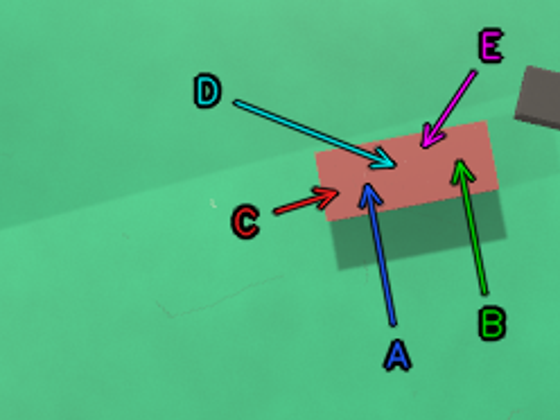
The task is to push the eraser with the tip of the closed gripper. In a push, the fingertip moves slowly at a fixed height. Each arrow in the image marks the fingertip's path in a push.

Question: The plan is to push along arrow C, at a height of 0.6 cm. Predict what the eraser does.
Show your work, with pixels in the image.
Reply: The push goes from (276, 211) to (334, 193).
In the image, it goes mostly right.
The center of mass is at (407, 171).
The push's line passes through the center of mass.
Pushing right, through the center of mass, slides it with almost no turn.
Answer: It slides along with almost no turn.
